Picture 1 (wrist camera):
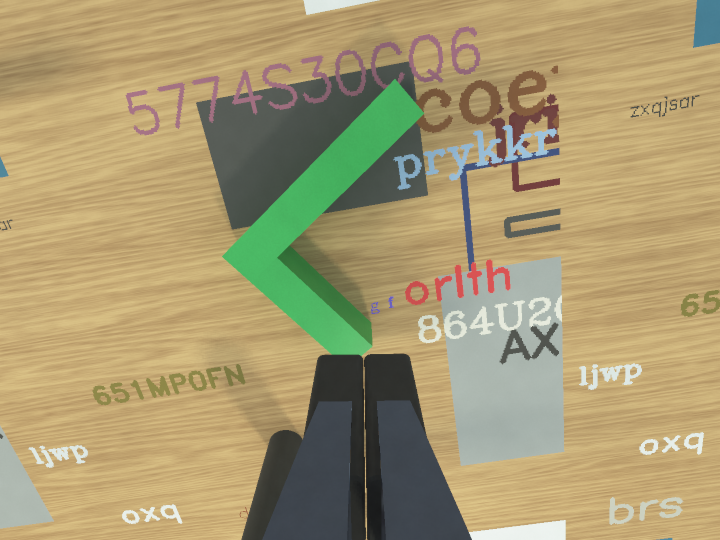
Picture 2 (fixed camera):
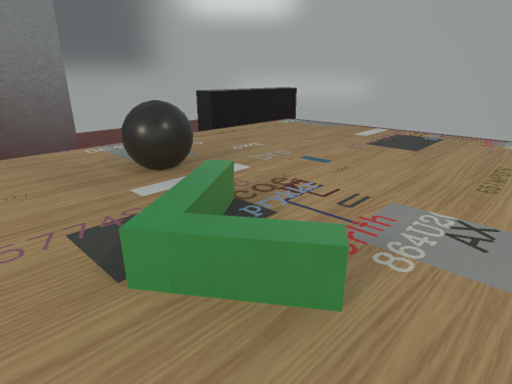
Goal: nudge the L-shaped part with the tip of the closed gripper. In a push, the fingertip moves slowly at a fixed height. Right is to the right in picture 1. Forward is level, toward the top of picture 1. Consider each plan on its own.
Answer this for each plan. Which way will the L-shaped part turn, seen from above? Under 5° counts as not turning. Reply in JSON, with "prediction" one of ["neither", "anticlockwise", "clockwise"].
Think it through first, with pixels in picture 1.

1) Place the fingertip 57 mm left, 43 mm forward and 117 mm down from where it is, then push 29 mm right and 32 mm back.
Center of mass: [318, 232]
Path: [241, 157] to [306, 223]
Looking along the push, its line passes 1 mm right of the center of mass.
That leaves almost no lever to turn it.
Answer: {"prediction": "neither"}

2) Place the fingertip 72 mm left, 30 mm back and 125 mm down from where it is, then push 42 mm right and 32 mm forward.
Center of mass: [318, 232]
Path: [229, 295] to [304, 239]
The line of the push goes through the center of mass.
That leaves almost no lever to turn it.
Answer: {"prediction": "neither"}
